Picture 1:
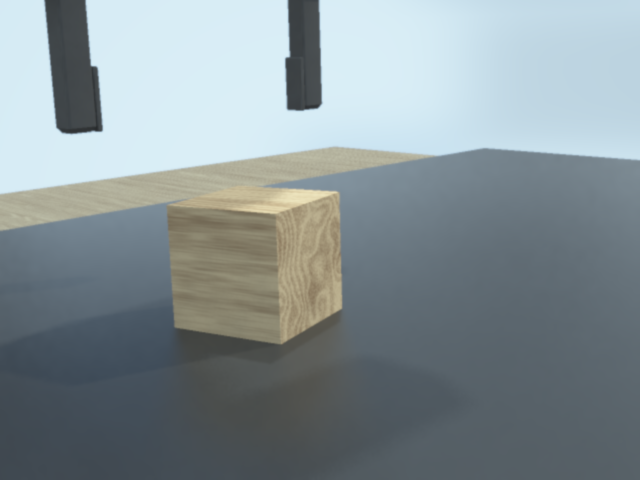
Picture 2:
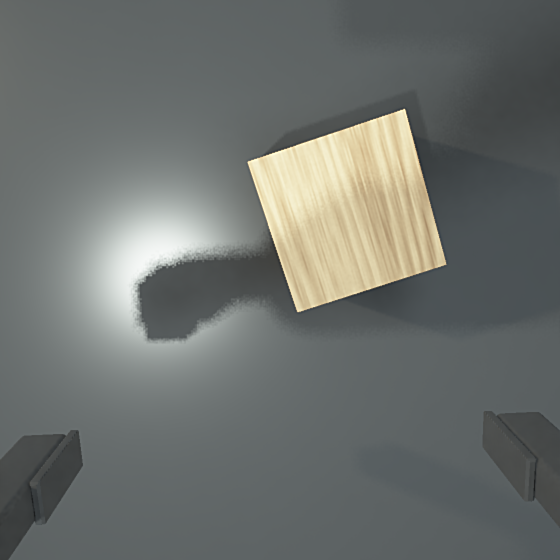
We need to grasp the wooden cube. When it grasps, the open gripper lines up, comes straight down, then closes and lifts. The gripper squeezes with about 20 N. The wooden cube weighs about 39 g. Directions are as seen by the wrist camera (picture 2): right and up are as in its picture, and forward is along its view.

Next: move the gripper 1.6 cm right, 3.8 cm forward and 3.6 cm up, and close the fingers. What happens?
It slips out as the fingers close.
